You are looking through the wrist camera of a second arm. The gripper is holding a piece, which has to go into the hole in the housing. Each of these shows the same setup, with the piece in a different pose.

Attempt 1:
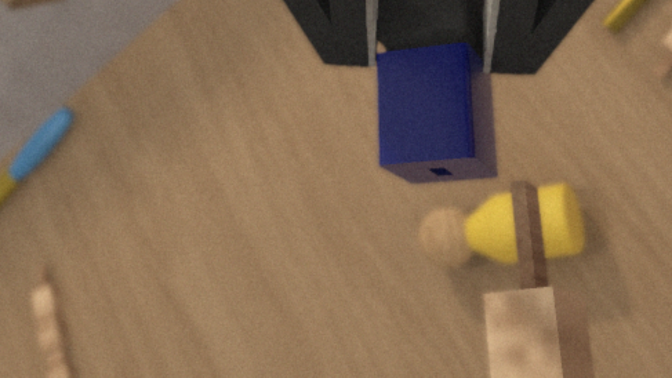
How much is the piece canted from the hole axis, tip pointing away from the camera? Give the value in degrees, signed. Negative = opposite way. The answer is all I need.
3

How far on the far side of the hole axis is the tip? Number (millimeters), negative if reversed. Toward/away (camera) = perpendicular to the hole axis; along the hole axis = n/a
-1.7

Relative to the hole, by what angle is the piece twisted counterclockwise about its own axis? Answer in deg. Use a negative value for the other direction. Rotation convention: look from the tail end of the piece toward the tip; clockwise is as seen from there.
8

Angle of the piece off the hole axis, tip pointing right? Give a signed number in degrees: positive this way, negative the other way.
-2

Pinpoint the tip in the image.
[523, 184]

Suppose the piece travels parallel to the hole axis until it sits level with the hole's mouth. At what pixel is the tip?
[522, 165]

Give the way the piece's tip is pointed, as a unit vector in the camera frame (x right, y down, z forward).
[-0.05, -0.91, 0.40]

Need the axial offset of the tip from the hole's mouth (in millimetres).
1.9 mm

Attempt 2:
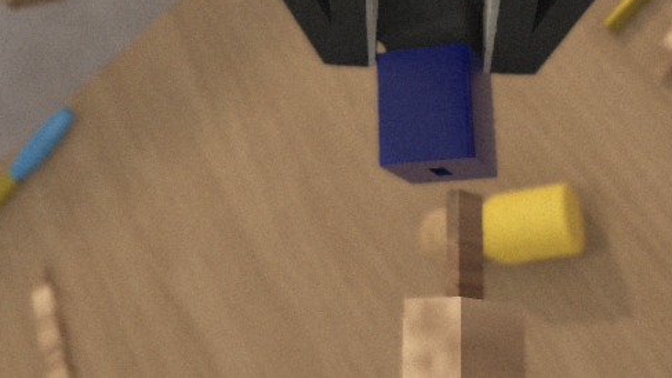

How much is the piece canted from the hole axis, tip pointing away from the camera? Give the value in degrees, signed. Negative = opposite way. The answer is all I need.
2

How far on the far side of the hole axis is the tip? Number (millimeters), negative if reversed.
-1.0

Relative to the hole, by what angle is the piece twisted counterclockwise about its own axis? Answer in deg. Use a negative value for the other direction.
22

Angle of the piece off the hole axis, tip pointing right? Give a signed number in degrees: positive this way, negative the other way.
3

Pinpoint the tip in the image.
[465, 192]

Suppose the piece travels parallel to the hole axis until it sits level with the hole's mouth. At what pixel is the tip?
[463, 169]

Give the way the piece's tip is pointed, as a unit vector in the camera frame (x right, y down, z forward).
[0.03, -0.93, 0.38]

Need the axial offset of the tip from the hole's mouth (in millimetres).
2.4 mm

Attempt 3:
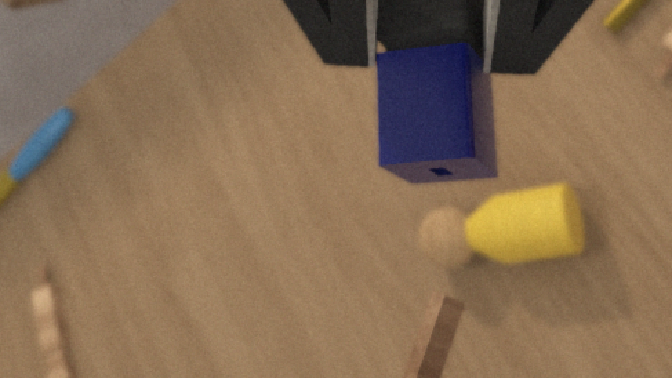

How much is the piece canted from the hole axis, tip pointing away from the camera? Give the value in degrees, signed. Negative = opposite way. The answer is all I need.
-2

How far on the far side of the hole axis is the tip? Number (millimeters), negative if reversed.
1.2

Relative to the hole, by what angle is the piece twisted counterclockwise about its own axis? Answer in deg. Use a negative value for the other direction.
17

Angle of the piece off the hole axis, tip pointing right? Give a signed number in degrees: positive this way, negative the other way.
22

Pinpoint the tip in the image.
[449, 296]

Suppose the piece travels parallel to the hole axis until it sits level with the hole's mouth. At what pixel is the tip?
[443, 173]

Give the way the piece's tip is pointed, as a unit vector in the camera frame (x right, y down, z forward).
[0.35, -0.89, 0.27]

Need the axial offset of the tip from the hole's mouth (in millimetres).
12.4 mm

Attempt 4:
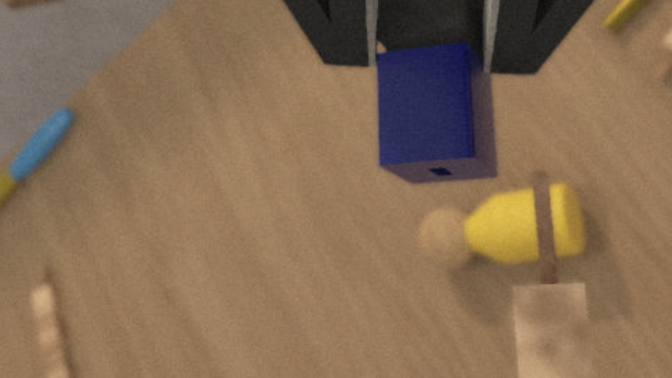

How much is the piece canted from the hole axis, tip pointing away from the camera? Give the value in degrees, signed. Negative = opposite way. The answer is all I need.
-3

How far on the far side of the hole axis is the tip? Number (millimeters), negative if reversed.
-1.9

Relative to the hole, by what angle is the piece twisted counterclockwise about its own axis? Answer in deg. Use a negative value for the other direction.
-6

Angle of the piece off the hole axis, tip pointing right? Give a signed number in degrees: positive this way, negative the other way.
-1

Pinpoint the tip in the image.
[539, 173]

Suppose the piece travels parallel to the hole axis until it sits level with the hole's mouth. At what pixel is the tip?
[539, 164]

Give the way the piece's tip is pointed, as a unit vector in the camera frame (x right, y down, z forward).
[-0.04, -0.96, 0.29]

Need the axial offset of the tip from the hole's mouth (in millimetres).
0.9 mm

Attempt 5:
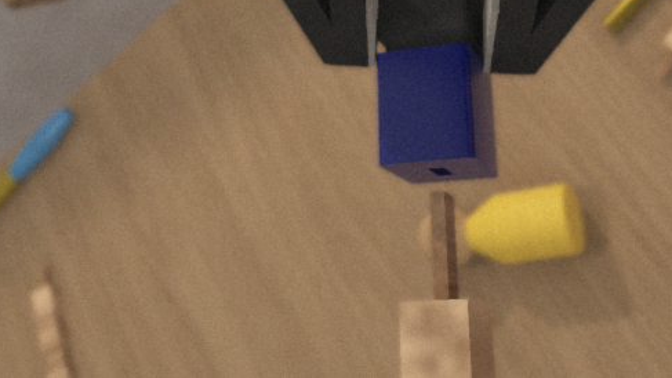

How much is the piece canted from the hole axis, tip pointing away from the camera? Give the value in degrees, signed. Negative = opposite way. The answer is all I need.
0

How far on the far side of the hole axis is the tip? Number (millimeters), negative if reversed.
0.0

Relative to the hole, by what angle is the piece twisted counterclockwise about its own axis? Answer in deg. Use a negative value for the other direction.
0

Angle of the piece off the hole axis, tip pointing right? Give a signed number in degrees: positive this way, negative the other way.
0

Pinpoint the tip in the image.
[442, 193]

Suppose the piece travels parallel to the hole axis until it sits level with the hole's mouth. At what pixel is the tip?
[441, 171]

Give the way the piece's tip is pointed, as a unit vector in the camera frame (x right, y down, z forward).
[-0.03, -0.94, 0.35]

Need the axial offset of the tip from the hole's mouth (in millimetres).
2.3 mm

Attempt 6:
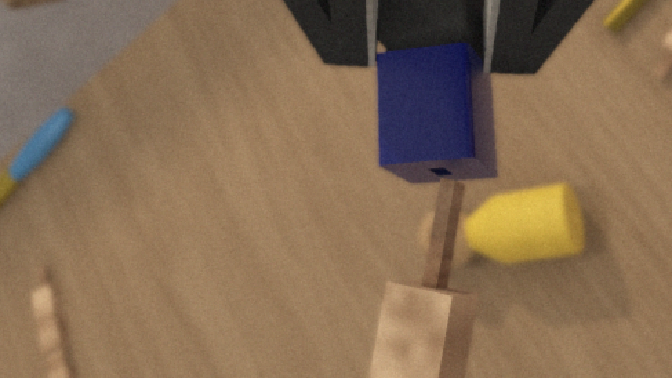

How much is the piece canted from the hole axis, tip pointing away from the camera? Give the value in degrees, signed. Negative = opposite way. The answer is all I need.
-8

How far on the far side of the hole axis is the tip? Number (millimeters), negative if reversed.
-0.8

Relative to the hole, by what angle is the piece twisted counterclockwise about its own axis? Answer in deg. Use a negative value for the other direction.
1

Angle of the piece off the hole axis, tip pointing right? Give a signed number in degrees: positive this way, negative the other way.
13

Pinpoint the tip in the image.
[453, 180]

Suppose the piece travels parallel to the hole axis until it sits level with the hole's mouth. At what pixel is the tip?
[452, 170]

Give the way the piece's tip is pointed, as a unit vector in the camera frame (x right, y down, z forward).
[0.19, -0.96, 0.20]

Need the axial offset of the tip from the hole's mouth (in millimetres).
1.1 mm

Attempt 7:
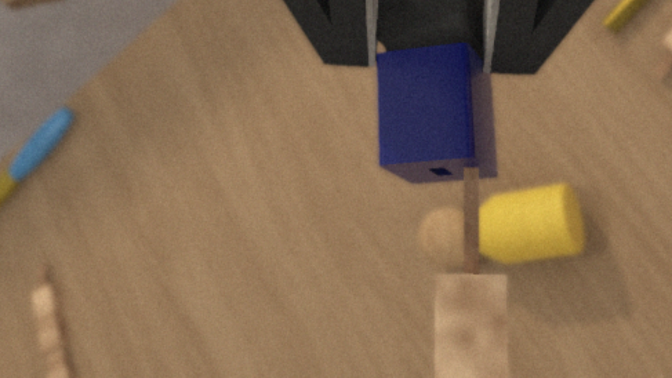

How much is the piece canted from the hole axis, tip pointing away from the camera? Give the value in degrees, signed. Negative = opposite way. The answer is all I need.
1

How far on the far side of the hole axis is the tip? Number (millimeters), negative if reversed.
-0.6

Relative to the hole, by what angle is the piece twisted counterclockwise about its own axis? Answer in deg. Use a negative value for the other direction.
-12

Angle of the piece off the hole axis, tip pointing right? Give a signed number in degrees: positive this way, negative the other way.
3

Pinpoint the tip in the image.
[471, 171]

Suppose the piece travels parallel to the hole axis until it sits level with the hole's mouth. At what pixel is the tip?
[471, 169]

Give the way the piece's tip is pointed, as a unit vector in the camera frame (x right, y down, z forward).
[0.03, -0.93, 0.37]

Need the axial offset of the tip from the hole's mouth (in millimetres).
0.2 mm

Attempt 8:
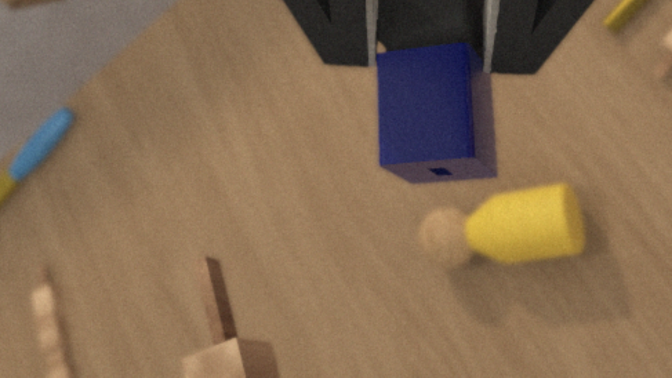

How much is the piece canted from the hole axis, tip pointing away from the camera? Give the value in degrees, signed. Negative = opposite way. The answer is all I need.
8

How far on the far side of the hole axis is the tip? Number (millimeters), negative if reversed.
19.6

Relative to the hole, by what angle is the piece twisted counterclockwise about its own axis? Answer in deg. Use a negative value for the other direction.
-4

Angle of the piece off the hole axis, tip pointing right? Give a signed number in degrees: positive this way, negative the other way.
-16

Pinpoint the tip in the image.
[206, 259]

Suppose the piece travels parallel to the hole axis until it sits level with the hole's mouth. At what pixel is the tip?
[208, 203]

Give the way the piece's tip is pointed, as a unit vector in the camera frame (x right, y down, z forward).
[-0.32, -0.85, 0.43]

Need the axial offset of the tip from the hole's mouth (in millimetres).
6.6 mm
